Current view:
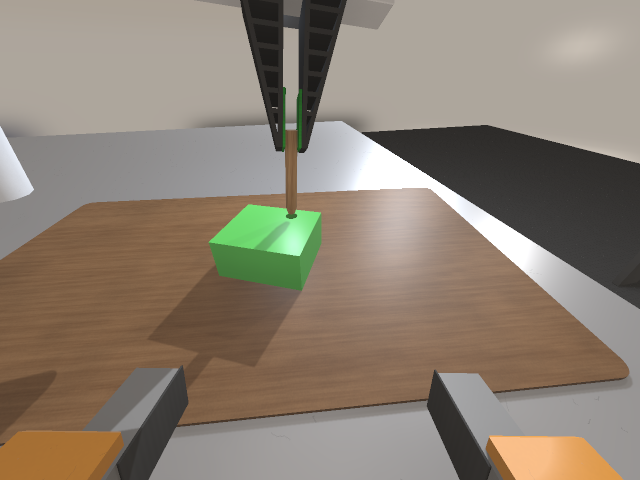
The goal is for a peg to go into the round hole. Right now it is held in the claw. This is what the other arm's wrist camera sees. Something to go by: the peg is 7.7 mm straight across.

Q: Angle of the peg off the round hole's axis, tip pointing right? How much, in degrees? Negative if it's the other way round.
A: -4
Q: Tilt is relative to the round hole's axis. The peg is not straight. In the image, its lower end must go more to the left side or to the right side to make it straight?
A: right
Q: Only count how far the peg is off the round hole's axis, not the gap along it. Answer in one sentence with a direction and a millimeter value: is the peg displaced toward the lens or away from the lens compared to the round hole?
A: It is displaced 3.4 mm toward the lens.
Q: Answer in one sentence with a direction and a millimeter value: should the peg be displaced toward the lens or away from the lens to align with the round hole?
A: It should be displaced 3.4 mm away from the lens.
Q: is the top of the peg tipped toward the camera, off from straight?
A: no
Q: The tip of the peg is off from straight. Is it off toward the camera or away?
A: toward
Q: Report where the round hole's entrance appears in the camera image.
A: (291,215)
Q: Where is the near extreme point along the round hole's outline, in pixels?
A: (291,218)
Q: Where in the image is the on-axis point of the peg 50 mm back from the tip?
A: (291,138)
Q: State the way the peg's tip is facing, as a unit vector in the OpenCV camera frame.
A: [-0.05, 0.88, 0.46]
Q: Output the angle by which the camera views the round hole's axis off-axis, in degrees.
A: 60°
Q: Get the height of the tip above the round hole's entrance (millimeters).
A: 4.4 mm
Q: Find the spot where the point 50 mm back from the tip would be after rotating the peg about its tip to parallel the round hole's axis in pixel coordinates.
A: (285,139)
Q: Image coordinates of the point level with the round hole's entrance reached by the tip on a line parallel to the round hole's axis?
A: (291,218)
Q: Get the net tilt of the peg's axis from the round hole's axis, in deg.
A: 7°
